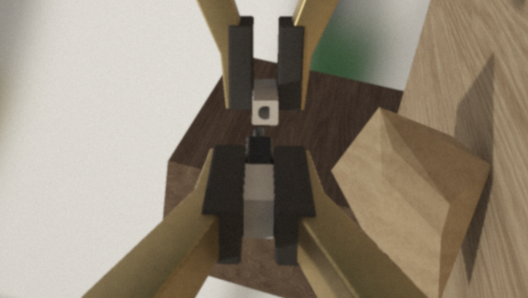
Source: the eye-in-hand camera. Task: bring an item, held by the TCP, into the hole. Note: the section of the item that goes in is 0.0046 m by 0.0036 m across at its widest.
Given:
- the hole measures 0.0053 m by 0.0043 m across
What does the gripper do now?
Move the item 1.9 mm right. Then guide it straight in.
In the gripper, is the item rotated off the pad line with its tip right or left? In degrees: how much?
0°
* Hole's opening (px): (265, 112)
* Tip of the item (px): (259, 133)
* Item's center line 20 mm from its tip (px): (259, 163)
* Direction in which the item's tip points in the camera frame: [0.03, -0.28, 0.96]
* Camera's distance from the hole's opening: 19.5 cm
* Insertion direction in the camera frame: [0.04, -0.26, 0.96]
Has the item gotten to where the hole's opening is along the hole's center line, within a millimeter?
No
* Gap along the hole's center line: 16.3 mm
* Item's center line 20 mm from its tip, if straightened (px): (259, 162)
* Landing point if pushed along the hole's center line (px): (259, 113)
